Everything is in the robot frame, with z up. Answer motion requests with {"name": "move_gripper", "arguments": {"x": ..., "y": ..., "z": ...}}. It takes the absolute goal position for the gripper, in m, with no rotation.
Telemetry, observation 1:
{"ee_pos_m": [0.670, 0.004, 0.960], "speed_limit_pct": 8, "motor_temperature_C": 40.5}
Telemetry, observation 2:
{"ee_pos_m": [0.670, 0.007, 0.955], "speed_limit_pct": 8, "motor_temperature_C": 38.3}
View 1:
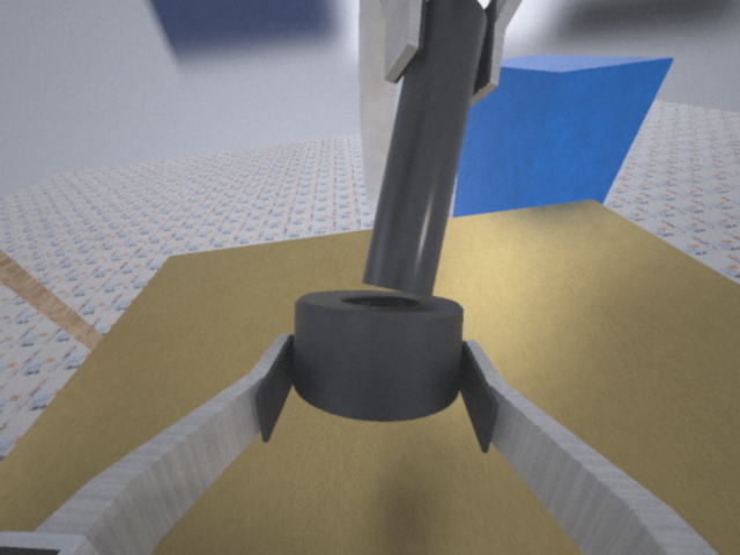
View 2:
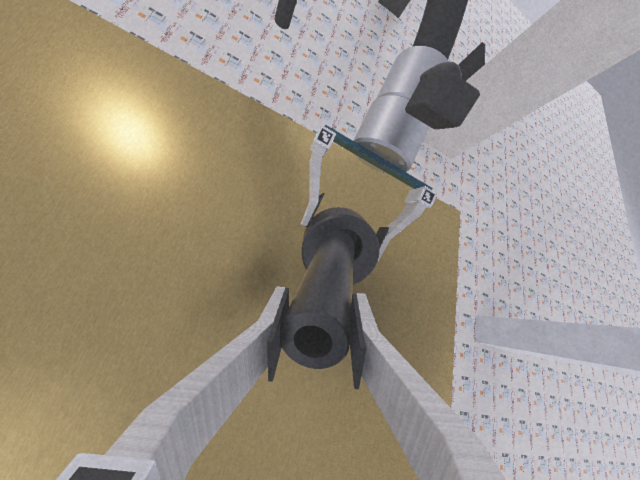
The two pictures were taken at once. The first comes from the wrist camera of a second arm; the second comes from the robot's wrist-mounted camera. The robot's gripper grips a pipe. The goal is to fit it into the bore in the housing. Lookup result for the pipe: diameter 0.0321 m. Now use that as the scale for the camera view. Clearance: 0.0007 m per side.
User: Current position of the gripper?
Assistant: [0.670, 0.007, 0.955]
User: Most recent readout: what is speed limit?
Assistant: 8%
